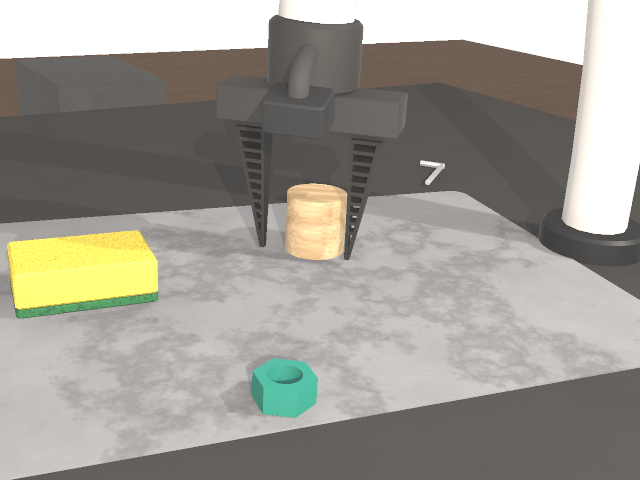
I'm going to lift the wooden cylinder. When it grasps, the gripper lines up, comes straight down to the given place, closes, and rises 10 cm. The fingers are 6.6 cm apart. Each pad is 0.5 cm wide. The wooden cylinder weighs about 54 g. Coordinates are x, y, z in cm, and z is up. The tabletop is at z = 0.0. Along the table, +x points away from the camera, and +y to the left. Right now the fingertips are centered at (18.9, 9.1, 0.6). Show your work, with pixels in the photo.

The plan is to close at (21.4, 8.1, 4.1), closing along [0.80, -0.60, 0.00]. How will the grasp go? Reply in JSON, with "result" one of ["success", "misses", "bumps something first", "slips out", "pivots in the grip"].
Open fingertips: (293, 211) and (342, 192)
Their height above the table: 4.1 cm
Way in: clear.
The fingers overlap it by 0.8 cm from their tips.
Width at the pads: 4.8 cm
Once gripped, the pads press on it head-on.
Weight: about 54 g
Center of mass: (315, 221), 0.1 cm horizontally from the middle of where it's gripped
The pads can hold that.
Answer: {"result": "success"}
